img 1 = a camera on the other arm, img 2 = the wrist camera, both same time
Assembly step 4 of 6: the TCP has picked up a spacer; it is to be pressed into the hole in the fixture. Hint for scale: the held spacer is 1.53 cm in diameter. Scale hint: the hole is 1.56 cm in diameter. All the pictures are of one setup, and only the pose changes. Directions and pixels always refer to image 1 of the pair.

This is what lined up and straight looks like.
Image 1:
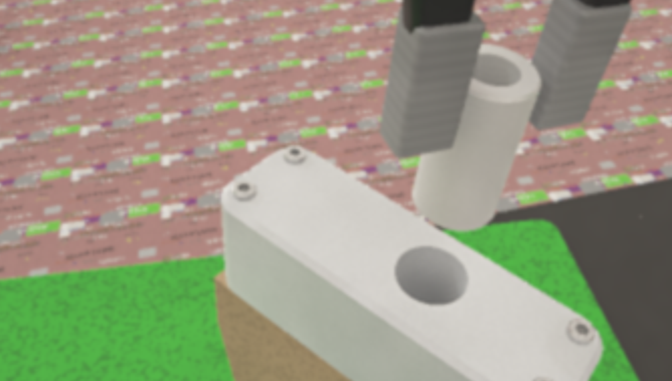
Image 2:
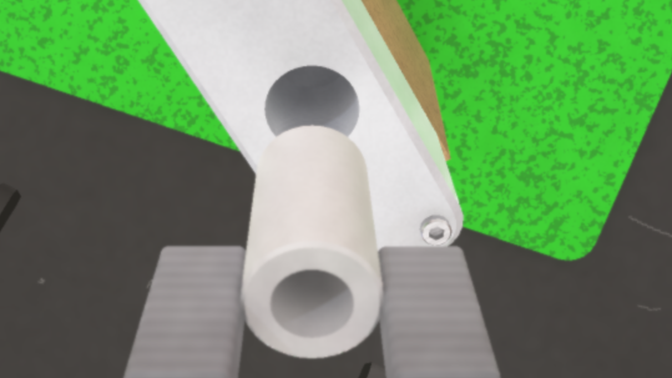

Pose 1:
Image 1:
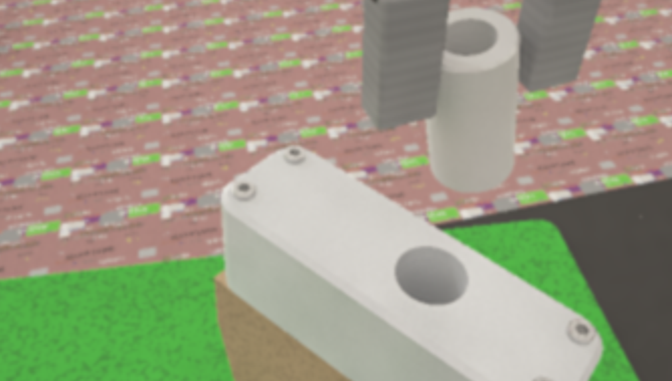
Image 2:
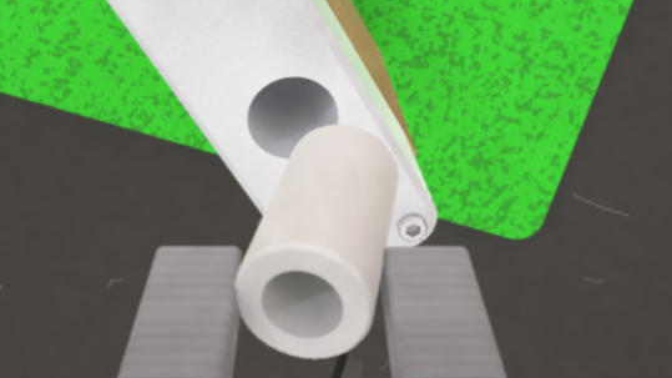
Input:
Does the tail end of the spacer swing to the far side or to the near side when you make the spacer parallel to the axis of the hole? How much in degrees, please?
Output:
10.8° to the far side
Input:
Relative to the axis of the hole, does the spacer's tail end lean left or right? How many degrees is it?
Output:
12.3° left
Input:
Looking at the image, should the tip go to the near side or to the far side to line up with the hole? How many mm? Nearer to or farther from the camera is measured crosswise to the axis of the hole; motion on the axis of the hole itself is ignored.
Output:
6.6 mm to the near side
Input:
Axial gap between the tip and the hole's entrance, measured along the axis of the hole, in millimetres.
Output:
26.3 mm

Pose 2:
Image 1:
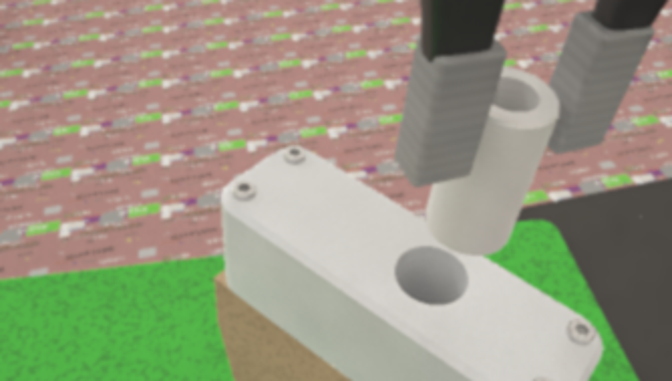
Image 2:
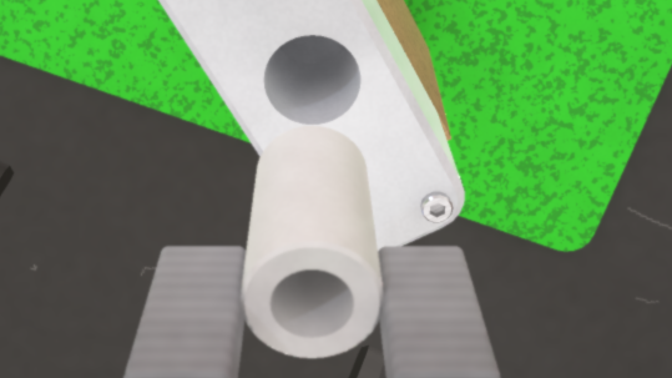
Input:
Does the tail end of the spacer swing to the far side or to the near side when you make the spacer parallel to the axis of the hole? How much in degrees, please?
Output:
0.0°
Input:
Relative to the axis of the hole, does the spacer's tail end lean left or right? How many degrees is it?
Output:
0.0°
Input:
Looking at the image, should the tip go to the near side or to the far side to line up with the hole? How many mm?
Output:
4.0 mm to the far side
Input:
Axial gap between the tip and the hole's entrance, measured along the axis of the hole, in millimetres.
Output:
21.2 mm

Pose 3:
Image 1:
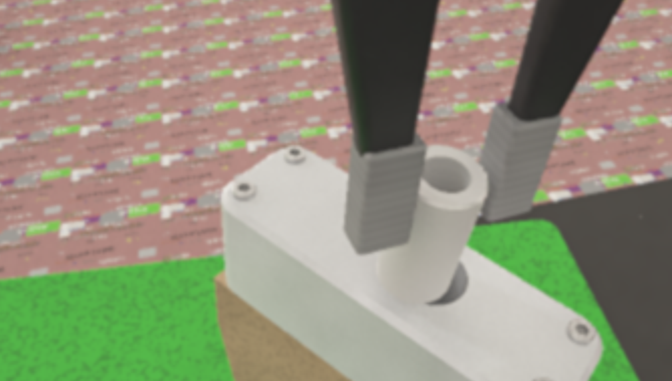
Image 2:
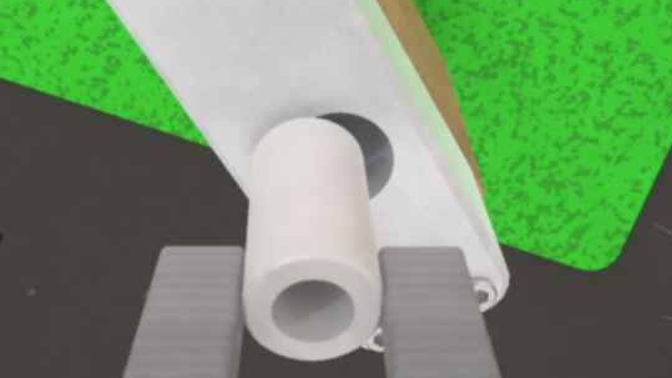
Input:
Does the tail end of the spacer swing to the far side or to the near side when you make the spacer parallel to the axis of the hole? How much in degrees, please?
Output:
1.7° to the far side
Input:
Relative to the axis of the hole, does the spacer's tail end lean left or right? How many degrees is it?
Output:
2.4° right
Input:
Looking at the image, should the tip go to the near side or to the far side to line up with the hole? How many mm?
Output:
2.2 mm to the far side
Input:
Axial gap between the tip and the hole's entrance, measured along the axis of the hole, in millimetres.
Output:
2.0 mm
